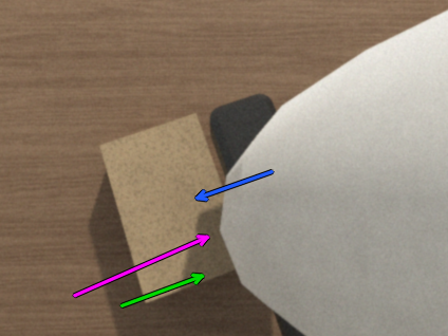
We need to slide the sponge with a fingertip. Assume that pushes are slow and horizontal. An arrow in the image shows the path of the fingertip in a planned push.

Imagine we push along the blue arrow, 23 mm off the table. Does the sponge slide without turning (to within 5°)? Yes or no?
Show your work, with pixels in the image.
The push goes from (271, 171) to (197, 198).
In the image, it goes mostly left.
The center of mass is at (174, 204).
The push's line passes through the center of mass.
Pushing left, through the center of mass, slides it with almost no turn.
Answer: Yes
